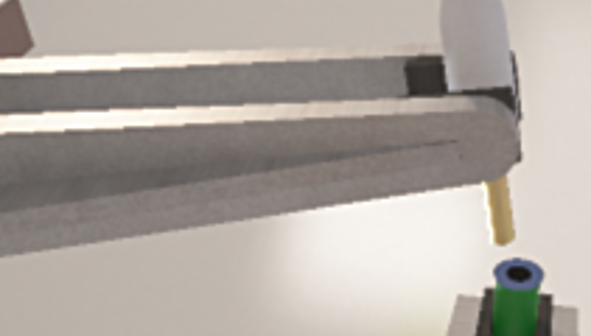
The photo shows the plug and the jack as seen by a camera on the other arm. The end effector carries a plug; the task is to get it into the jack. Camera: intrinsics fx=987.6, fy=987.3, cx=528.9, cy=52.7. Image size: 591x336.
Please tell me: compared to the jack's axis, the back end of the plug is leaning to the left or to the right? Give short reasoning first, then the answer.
Tip at (503, 240)
30 mm back along its center line: (479, 68)
If it were straight, that would be at (516, 67)
The difference has a component of 37.6 px to the left
At about 6.95 px/mm, that's 37.6 / 6.95 = 5.4 mm
Its back end leans asin(5.4 / 30) = 10° that way, so its tip points to the right
Answer: left
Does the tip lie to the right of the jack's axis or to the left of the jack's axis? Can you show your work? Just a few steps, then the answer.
Tip at (503, 240), jack at (518, 274)
Gap along the axis ≈ 6.0 mm
Pushed straight in, it lands at (500, 272)
Its miss has a component of 18.2 px to the left
Scale that way ≈ 6.29 px/mm
Offset = 18.2 / 6.29 = 2.9 mm
Answer: left
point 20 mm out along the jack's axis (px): (528, 165)
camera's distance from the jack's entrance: 16.1 cm
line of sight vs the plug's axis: 55°
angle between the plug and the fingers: 90°
